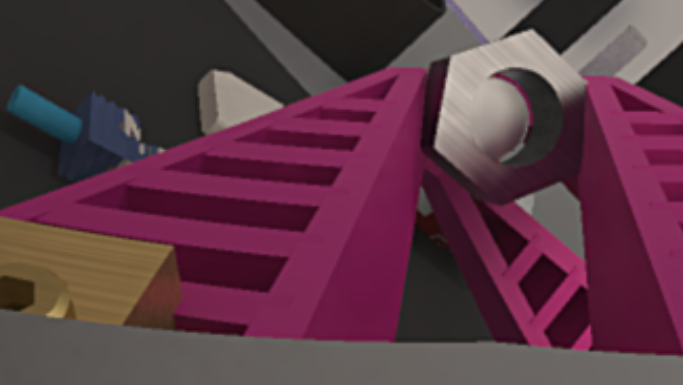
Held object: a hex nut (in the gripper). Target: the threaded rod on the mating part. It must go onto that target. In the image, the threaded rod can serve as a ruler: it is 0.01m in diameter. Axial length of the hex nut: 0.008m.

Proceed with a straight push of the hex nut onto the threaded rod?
Not yet. Swing the hex nut's back end 7.5° to the left, pivoting on its leading end. Then guide it straight on.
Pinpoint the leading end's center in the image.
[490, 118]
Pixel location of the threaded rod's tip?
[488, 118]
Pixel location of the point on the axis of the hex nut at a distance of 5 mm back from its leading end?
[505, 117]
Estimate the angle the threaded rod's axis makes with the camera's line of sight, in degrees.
11.3°
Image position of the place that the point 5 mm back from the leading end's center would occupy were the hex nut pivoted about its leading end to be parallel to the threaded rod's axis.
[499, 116]
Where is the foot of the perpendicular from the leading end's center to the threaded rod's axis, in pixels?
[490, 118]
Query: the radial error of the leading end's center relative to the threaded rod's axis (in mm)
0.0 mm
